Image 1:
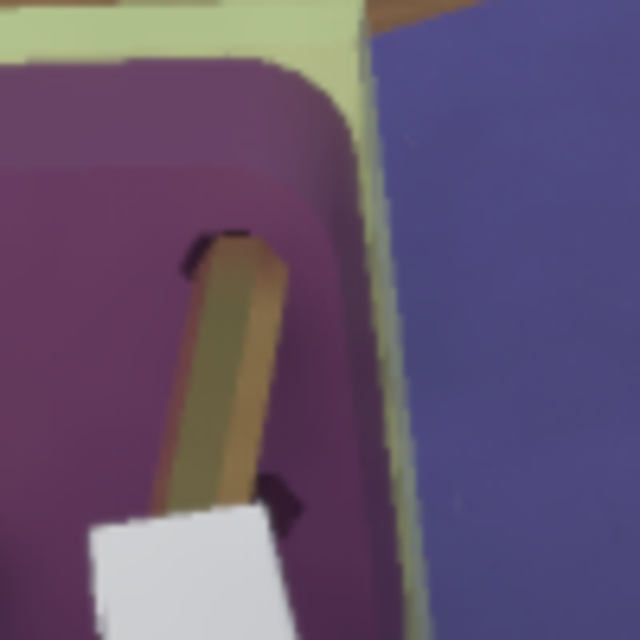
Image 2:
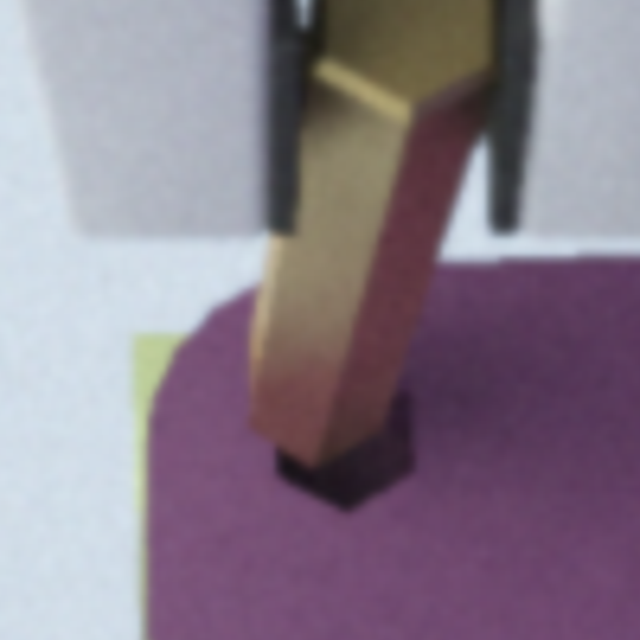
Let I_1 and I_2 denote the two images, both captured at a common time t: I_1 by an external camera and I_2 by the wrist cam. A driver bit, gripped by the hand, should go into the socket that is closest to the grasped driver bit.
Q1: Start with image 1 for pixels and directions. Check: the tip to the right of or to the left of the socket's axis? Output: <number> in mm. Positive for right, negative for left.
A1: 1.5

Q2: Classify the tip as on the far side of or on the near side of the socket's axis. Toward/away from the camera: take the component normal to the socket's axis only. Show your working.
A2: Image 1: tip at (242, 266), socket at (227, 266)
Image 2: tip at (313, 395), socket at (344, 436)
Let g be the gap along the axis, d the offset away from image 1's camera, and s the offset to the right in image 1
s ≈ 1.5 mm
In image 1 it looks -0.3 mm out along the axis: 0.59 g + 0.81 d = -0.3
In image 2 it looks -2.2 mm across the axis (right is positive): 0.99 d + 0.12 s = -2.2
Solving: g = 2.8 mm, d = -2.4 mm
Answer: Near side

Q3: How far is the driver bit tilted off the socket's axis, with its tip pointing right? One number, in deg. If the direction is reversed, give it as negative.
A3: -1

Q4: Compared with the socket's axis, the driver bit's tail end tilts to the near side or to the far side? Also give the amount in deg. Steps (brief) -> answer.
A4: If it were straight, the driver bit would be seen about 36° from end-on
It's seen about 38° from end-on
Its tail end leans 38 - 36 = 2° to the far side, so its tip points to the near side
Answer: Far side, 2 degrees

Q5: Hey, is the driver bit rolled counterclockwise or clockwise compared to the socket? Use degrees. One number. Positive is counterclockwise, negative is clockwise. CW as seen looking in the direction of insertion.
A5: -2

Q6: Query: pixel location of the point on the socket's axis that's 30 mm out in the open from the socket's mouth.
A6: (190, 443)

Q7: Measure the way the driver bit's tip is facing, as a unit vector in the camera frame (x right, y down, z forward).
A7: [-0.03, -0.52, 0.85]

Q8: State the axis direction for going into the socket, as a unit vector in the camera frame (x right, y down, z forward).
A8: [-0.02, -0.48, 0.88]

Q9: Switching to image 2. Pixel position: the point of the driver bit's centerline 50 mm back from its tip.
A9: (373, 155)

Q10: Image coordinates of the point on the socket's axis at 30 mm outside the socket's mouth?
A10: (355, 317)

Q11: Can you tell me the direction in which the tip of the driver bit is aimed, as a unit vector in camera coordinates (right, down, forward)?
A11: [-0.05, 0.30, 0.95]

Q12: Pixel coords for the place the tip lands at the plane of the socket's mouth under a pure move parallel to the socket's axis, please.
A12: (312, 405)

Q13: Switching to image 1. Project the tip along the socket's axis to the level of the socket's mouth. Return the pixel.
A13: (246, 251)

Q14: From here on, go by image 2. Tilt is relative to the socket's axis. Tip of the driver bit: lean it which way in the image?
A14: Right
